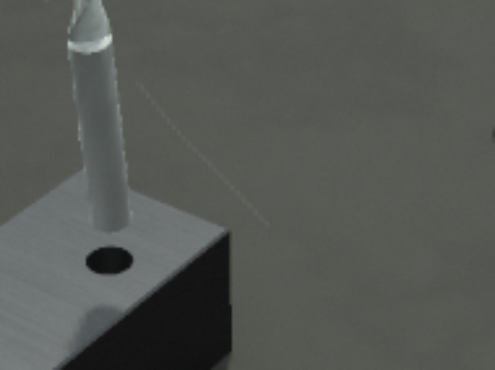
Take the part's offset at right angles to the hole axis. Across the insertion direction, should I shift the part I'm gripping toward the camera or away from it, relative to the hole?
I should shift it away from the camera.
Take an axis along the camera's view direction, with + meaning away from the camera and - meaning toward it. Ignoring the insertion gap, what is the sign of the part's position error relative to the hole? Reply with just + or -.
-
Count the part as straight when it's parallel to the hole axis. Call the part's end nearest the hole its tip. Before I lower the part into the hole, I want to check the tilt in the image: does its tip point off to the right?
Yes
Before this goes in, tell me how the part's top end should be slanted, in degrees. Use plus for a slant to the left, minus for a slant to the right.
-3°
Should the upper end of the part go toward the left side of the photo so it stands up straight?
No
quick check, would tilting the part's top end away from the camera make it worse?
no
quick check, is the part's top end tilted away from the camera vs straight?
no
